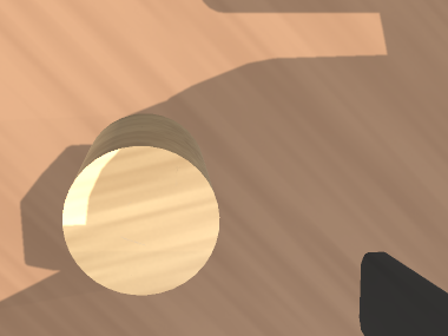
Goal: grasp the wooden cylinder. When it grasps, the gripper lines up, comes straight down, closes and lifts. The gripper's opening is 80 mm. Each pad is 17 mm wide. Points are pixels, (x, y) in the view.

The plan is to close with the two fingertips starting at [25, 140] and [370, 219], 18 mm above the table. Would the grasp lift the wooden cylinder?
Yes.
